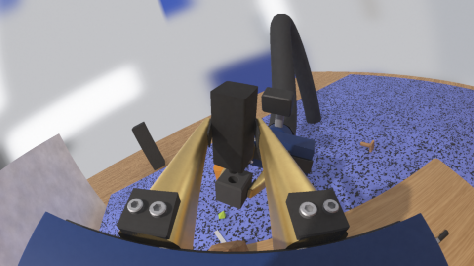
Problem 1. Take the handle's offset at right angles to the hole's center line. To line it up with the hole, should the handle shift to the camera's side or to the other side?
the camera's side
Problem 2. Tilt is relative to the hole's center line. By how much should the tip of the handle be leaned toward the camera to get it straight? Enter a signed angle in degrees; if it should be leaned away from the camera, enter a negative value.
7°
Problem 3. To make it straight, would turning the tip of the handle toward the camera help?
Yes
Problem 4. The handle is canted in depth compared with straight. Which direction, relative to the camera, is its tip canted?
Away from the camera
